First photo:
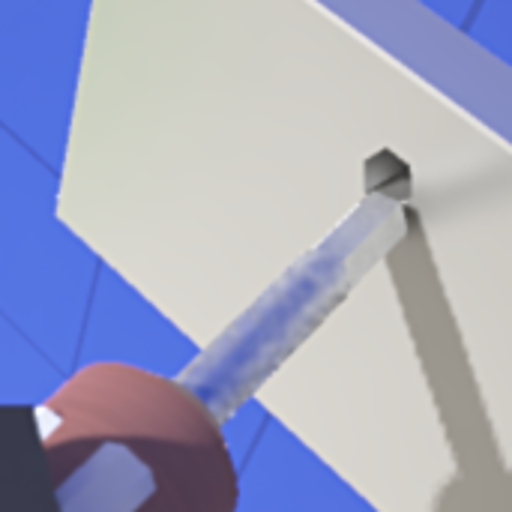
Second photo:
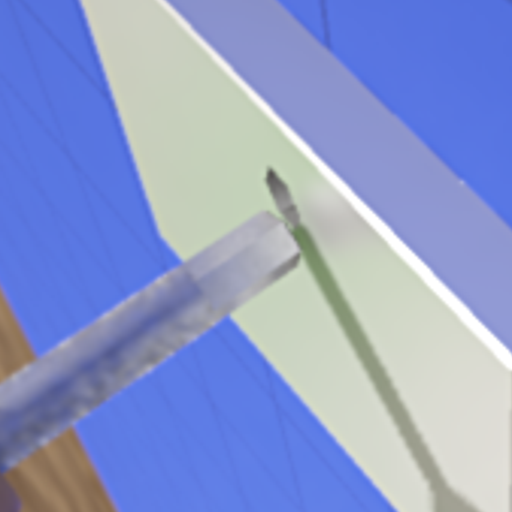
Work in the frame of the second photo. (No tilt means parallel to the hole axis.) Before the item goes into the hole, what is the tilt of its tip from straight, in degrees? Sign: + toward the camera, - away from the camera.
-6.2°

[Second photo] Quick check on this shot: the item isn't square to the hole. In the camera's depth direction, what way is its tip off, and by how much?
Away from the camera, 6.2°

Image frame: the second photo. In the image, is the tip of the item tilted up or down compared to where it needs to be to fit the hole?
up

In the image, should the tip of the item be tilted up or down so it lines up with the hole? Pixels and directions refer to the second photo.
down

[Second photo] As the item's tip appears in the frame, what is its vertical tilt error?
Tip tilted up

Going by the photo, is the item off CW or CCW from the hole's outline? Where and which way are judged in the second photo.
It's off 8.1° CCW.

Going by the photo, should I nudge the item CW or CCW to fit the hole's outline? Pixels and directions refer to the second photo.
Nudge it 8.1° CW.

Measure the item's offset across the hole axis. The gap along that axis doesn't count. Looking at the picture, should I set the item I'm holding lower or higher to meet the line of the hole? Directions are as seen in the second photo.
higher

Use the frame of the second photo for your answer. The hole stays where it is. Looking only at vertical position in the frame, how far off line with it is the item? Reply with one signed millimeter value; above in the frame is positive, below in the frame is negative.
-2.8 mm
